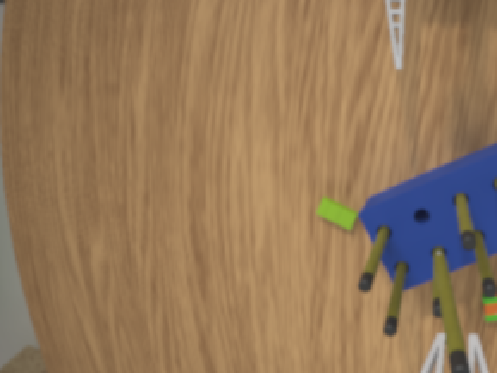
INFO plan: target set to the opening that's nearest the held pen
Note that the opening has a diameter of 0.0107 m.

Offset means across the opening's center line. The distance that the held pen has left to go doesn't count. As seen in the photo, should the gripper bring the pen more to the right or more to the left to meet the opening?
It should bring it more to the left.

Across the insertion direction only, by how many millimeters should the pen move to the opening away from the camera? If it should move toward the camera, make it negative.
-9.3 mm

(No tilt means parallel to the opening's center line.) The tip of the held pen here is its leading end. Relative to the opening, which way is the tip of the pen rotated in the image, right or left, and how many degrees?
Left, 4 degrees

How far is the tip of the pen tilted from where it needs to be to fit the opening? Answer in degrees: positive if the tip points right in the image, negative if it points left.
-4°

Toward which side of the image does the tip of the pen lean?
Left
